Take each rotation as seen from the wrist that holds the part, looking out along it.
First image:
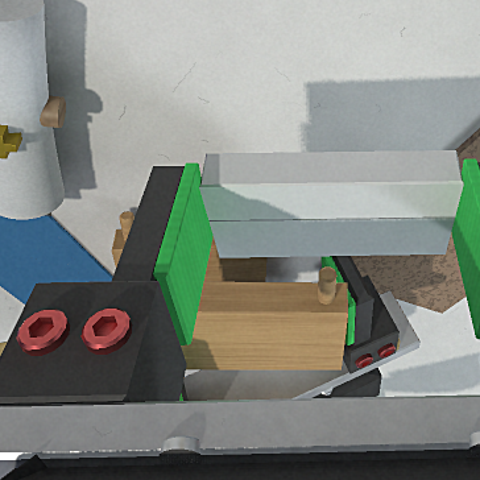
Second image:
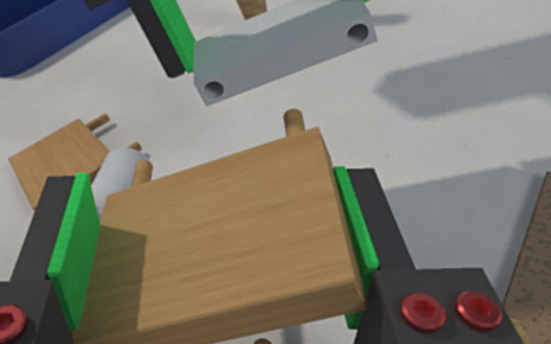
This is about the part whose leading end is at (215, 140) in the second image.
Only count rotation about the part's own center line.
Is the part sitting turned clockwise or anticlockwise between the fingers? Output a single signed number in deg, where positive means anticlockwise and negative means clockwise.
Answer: 23
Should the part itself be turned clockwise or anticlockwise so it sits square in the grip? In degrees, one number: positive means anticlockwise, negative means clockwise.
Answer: -23
